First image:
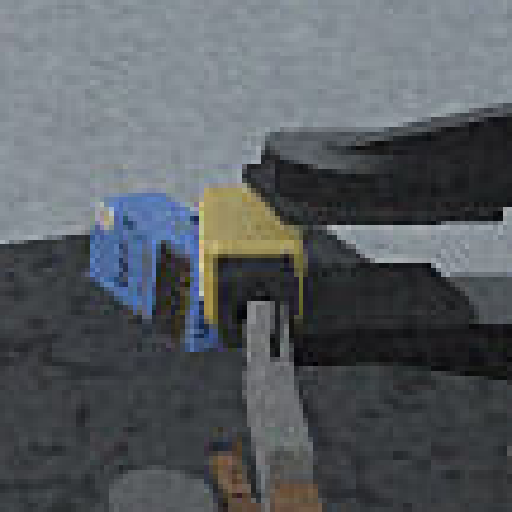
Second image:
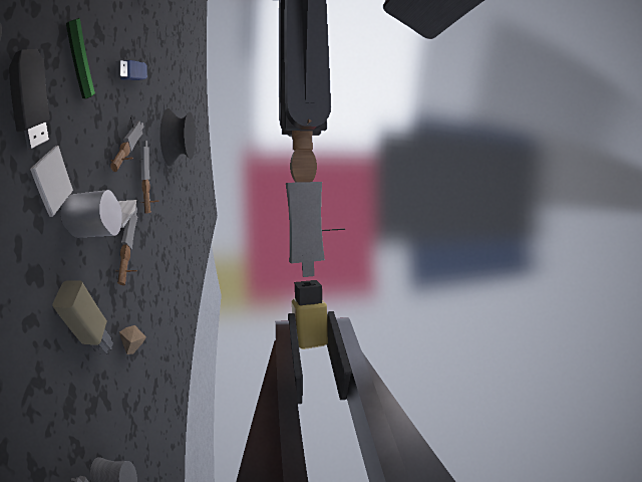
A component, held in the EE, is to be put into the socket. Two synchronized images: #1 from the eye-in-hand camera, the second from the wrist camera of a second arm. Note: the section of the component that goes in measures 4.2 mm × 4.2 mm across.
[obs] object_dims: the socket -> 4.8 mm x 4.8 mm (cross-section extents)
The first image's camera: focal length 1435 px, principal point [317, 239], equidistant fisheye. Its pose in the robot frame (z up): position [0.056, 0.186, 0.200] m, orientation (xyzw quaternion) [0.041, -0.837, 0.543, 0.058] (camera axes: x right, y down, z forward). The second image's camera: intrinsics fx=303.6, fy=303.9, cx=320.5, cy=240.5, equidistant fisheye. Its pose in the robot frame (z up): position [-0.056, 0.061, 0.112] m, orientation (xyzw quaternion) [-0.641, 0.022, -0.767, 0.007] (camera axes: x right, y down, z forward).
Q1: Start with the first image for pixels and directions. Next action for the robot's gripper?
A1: It's lined up and straight, so guide it straight in.
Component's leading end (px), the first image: [261, 327]
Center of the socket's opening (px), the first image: [259, 314]
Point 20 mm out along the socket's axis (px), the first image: [273, 409]
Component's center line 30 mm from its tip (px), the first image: [285, 484]
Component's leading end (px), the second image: [307, 275]
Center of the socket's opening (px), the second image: [307, 284]
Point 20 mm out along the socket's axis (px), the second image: [305, 229]
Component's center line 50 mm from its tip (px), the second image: [302, 136]
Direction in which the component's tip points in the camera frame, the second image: [0.03, 0.99, 0.14]
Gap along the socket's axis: 0.003 m
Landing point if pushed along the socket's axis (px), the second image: [307, 284]
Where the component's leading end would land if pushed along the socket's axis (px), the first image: [259, 314]
